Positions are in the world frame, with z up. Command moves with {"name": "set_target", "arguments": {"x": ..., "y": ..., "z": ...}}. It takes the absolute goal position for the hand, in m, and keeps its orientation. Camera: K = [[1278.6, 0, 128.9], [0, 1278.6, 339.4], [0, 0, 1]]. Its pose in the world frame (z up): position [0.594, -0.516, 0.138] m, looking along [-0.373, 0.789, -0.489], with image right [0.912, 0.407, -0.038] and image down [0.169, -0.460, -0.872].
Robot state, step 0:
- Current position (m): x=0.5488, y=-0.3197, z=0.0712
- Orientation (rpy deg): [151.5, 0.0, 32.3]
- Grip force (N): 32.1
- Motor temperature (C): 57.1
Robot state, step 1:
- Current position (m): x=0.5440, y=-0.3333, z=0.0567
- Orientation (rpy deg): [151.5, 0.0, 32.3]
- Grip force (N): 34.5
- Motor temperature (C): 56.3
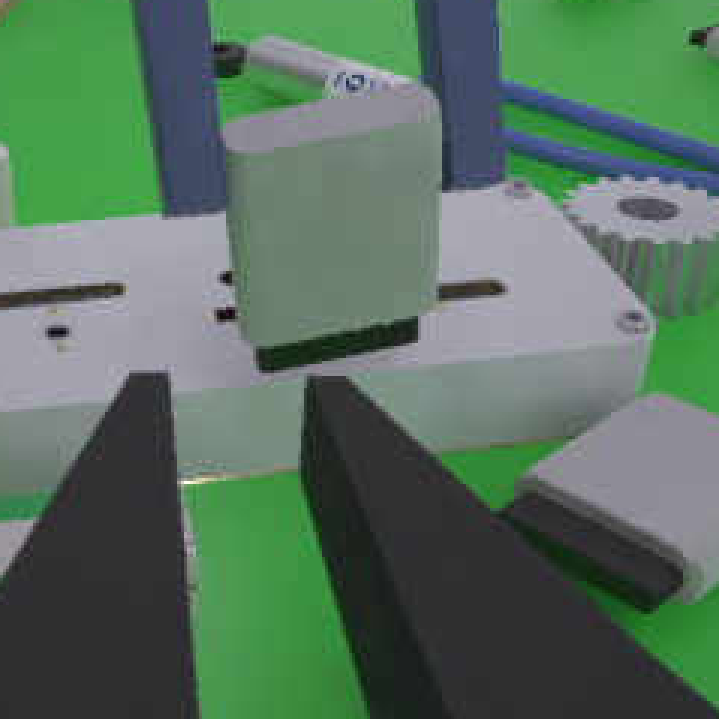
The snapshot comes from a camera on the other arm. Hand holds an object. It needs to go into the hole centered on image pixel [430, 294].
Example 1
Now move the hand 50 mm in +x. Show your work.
Now at x=0.5440, y=-0.3333, z=0.0567
Move by x=0.0500, y=0.0000, z=0.0000
x: 0.5440 + 0.0500 = 0.5940
y: -0.3333 + 0.0000 = -0.3333
z: 0.0567 + 0.0000 = 0.0567
=> {"name": "set_target", "arguments": {"x": 0.5940, "y": -0.3333, "z": 0.0567}}

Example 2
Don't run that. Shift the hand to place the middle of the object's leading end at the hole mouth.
{"name": "set_target", "arguments": {"x": 0.5537, "y": -0.3012, "z": 0.0540}}
